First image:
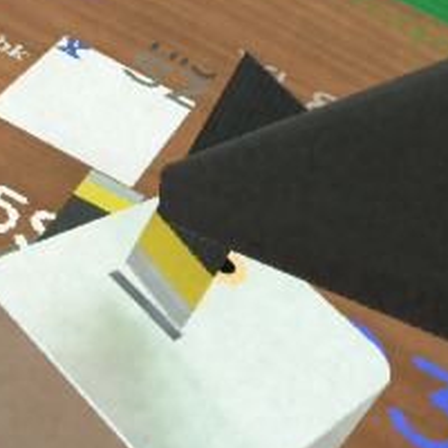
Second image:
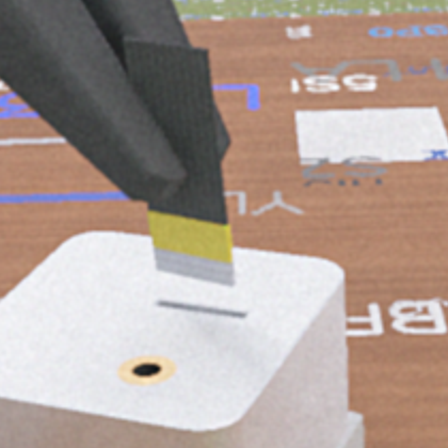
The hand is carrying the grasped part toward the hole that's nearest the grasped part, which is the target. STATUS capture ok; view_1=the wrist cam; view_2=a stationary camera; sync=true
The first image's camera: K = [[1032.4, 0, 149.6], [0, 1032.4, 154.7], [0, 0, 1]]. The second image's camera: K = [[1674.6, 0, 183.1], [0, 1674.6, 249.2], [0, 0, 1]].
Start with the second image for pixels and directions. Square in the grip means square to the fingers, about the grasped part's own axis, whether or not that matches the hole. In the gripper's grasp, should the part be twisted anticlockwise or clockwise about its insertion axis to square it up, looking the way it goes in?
Clockwise
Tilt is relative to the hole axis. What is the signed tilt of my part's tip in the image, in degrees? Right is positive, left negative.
3°
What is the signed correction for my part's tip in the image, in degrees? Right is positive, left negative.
-3°
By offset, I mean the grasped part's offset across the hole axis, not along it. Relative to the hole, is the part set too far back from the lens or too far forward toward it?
Too far back from the lens, 2.1 mm.
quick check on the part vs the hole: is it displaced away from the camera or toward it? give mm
away from the camera, 2.1 mm
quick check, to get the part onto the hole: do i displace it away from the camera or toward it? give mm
toward the camera, 2.1 mm
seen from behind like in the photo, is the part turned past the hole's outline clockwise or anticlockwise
clockwise
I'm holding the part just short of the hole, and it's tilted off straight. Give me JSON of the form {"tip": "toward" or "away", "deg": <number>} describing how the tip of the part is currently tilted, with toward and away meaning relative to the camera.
{"tip": "away", "deg": 4}
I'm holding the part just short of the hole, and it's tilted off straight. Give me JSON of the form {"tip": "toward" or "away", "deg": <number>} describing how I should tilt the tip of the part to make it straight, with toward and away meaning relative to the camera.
{"tip": "toward", "deg": 4}
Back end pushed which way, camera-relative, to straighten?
Away from the camera.
